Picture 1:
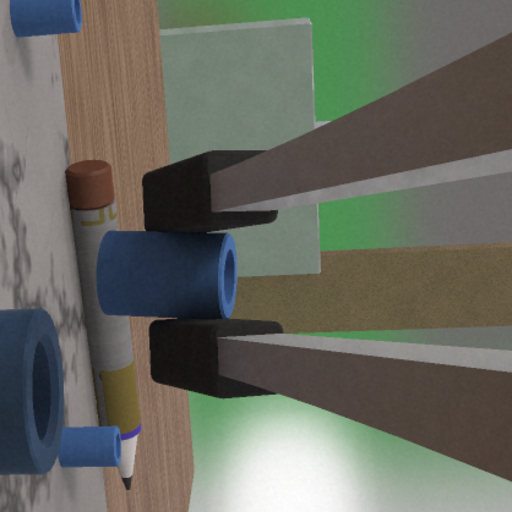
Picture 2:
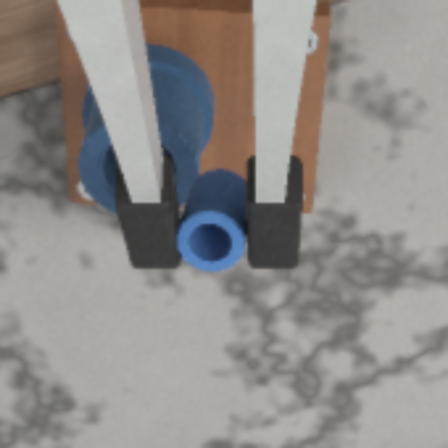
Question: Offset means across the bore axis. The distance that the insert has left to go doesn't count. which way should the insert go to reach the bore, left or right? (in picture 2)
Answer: left
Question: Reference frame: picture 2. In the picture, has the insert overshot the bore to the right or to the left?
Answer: It has overshot to the right.
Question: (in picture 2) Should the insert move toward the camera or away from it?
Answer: away
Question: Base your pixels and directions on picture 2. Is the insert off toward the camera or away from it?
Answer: toward
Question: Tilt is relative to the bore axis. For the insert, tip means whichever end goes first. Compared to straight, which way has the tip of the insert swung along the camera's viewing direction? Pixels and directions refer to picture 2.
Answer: Away from the camera
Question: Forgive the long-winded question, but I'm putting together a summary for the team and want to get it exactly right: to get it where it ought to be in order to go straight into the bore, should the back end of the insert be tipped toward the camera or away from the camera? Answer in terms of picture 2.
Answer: Away
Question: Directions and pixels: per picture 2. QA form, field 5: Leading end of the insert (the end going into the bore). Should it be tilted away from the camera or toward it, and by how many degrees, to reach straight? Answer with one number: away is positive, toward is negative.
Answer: -7°
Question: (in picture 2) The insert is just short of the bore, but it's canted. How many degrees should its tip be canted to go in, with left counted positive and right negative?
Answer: +5°
